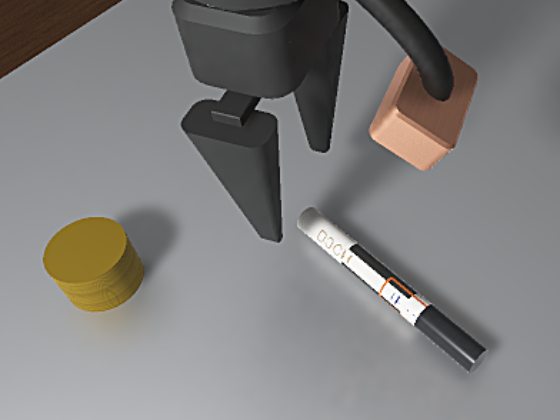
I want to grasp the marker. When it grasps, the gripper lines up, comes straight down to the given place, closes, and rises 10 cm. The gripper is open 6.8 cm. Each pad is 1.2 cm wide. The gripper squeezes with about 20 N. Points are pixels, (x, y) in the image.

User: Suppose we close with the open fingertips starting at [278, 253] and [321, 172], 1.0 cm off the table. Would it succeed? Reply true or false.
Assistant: false
